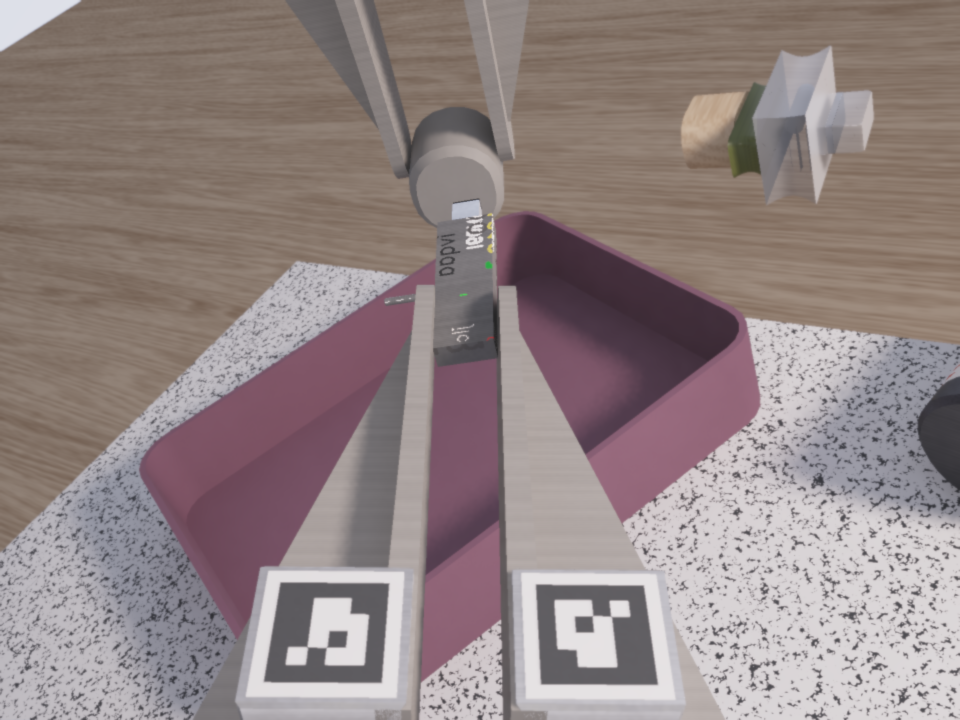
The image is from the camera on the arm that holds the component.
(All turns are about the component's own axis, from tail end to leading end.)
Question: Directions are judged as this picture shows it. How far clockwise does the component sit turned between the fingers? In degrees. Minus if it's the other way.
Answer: -12
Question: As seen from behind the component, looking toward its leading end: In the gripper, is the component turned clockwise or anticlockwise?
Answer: anticlockwise
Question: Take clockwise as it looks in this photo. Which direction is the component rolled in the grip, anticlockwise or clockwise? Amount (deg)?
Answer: 12 degrees anticlockwise
